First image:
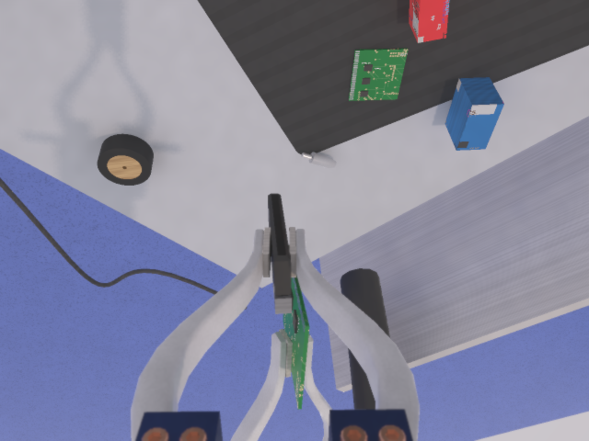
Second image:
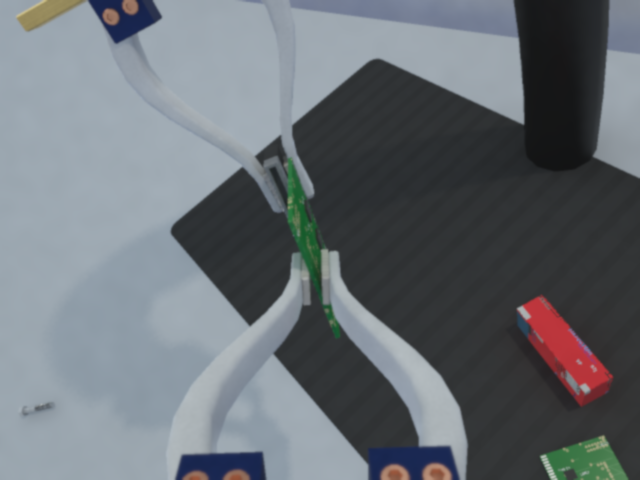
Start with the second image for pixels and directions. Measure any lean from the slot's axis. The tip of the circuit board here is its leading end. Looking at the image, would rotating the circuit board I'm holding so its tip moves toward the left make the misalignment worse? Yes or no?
No
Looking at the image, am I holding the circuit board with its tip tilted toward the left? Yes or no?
No
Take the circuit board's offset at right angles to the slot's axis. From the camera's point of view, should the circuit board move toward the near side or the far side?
Toward the far side.
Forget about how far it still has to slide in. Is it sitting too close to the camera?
Yes
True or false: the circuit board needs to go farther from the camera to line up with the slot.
True
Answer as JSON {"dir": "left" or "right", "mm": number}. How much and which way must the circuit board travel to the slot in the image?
{"dir": "left", "mm": 6.0}
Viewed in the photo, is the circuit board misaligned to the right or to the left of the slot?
Right
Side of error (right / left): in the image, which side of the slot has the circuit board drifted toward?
Right
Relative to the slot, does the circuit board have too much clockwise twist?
Yes.
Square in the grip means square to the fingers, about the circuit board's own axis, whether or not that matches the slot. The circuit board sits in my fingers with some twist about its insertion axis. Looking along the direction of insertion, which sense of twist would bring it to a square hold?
Clockwise
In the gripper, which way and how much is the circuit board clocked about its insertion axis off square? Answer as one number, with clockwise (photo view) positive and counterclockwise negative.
-15°
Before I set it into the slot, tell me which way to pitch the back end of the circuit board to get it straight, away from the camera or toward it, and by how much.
Toward the camera by 6°
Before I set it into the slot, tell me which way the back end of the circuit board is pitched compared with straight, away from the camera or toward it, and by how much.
Away from the camera by 6°
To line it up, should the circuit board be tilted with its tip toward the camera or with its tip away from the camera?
Tilt it 6° with its tip away from the camera.
